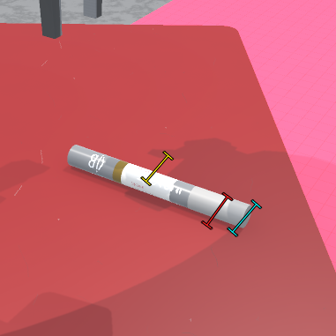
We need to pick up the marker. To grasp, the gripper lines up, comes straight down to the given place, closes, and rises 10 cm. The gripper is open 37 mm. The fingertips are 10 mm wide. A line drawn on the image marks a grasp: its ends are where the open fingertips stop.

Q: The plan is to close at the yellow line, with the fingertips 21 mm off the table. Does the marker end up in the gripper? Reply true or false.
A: false
